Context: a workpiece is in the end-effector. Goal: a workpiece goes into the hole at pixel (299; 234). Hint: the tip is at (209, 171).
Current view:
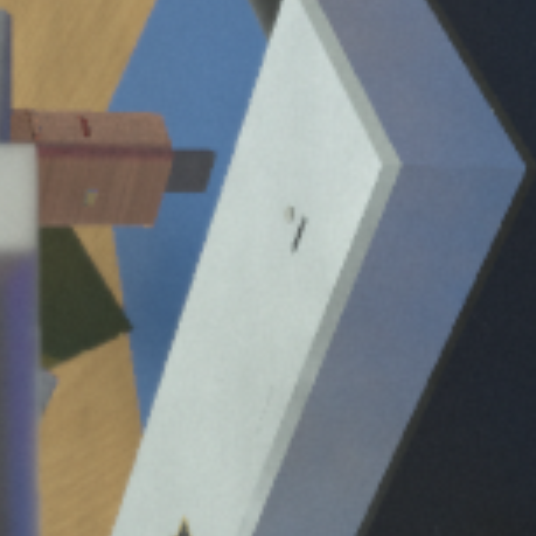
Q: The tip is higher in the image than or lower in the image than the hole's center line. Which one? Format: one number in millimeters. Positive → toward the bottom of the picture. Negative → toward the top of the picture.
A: -6.5

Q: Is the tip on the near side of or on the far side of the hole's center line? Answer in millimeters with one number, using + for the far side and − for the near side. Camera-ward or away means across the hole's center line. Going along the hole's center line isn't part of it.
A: -20.7

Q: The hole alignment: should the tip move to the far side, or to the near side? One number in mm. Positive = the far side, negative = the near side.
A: 20.7

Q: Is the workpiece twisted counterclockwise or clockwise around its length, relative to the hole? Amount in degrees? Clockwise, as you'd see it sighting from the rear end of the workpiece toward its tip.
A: Can't tell exactly from this view: probably between 10° clockwise and 22° counterclockwise. A closer look or another angle would help.

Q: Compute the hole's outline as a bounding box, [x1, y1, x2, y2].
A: [291, 214, 306, 253]

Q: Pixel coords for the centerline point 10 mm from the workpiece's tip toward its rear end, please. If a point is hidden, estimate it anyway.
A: (113, 169)

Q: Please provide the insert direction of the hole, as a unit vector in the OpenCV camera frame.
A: [0.98, 0.04, 0.19]

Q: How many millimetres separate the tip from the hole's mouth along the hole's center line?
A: 18.2 mm

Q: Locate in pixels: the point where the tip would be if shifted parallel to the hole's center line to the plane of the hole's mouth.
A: (379, 175)
